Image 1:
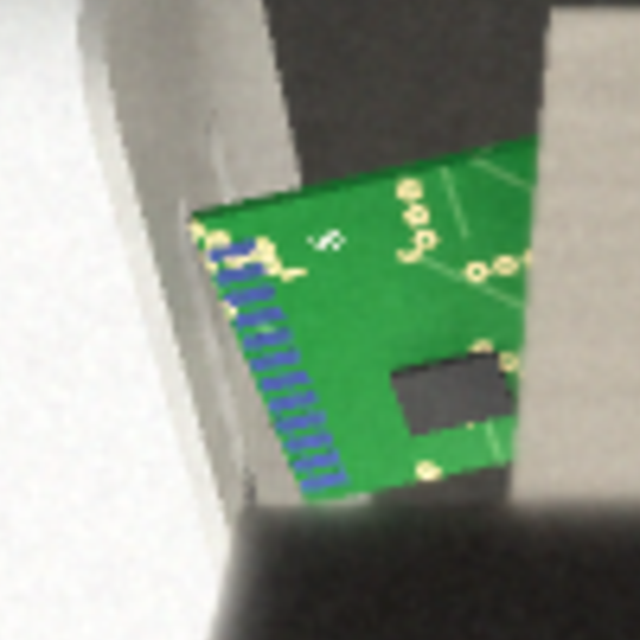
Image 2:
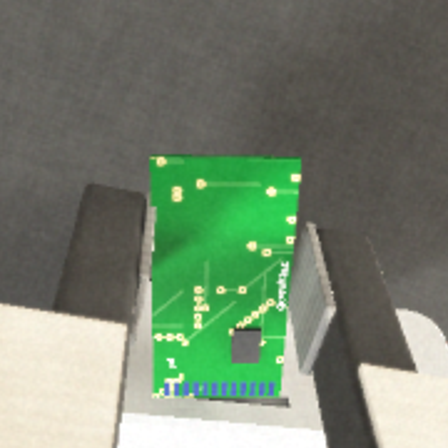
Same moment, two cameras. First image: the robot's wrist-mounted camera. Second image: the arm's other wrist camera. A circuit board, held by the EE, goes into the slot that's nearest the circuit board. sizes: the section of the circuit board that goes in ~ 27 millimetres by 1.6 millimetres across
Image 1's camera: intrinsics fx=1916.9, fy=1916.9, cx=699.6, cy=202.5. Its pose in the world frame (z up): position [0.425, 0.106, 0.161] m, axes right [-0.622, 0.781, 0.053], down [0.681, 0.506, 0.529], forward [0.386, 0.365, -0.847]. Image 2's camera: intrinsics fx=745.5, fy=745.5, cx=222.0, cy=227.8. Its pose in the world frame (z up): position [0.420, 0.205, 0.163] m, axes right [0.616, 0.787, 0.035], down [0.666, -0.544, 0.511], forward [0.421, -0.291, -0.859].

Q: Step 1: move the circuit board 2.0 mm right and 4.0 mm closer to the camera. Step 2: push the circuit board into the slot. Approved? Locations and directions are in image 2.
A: Not yet. That move goes the wrong way. Tilt the circuit board's tail end 8° right, pivoting on its tip. Move the circuit board 2.0 mm right and 4.0 mm farther from the camera. Then slide it straight in.
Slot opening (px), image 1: (218, 369)
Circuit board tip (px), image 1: (250, 365)
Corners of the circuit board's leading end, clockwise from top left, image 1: (191, 211), (306, 492), (305, 506), (188, 223)
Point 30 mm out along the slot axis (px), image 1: (605, 334)
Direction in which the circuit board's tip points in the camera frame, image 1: [-0.98, 0.22, 0.03]
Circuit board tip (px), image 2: (216, 394)
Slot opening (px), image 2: (225, 396)
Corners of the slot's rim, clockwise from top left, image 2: (161, 384), (288, 397), (290, 407), (160, 395)
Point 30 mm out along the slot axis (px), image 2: (250, 285)
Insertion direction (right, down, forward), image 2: [-0.16, 0.85, 0.50]
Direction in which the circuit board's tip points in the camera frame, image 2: [-0.03, 0.88, 0.48]
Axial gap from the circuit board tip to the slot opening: 3.6 mm
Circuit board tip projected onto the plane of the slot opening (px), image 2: (214, 406)
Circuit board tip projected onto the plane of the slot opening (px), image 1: (203, 369)
